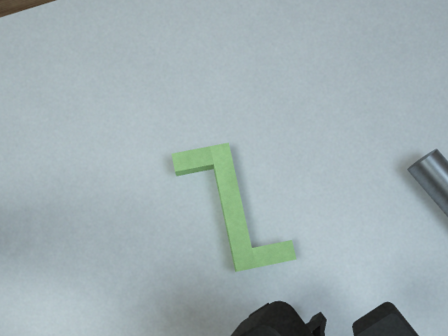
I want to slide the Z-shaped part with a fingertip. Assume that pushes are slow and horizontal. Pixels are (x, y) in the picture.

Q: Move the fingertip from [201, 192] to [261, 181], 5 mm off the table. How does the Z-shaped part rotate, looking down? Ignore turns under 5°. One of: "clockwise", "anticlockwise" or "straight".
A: clockwise
